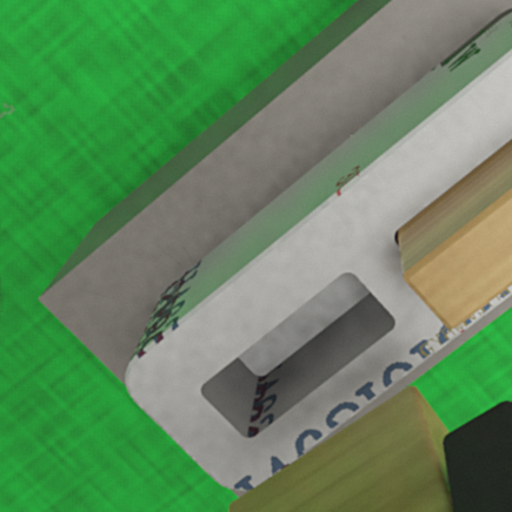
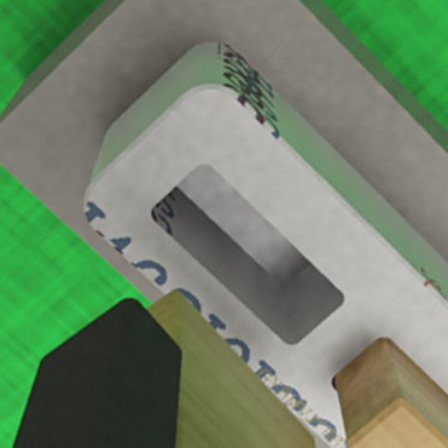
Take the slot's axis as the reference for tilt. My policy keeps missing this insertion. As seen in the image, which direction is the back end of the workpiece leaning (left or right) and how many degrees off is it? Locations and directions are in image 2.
Right, 3 degrees
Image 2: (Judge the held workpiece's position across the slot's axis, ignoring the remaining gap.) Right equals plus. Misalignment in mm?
-5.0 mm
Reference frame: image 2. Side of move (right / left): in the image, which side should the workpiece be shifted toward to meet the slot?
Right
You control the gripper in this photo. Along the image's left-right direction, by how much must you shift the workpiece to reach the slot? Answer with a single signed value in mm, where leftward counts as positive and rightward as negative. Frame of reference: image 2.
-5.0 mm
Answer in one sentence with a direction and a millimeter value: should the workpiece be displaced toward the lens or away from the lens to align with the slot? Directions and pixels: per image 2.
It should be displaced 7.4 mm toward the lens.
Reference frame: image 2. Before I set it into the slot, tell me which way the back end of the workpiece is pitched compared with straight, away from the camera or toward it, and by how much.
Away from the camera by 4°
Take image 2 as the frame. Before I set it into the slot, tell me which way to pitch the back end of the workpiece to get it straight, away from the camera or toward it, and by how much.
Toward the camera by 4°
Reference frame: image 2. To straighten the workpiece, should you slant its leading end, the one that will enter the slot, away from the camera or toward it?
away
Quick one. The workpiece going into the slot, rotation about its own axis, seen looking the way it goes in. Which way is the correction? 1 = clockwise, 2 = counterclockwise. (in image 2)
2
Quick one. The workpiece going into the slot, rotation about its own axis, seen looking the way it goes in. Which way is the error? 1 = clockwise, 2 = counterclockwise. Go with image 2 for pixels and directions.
1
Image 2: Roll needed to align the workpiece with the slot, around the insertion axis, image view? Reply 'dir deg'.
ccw 6
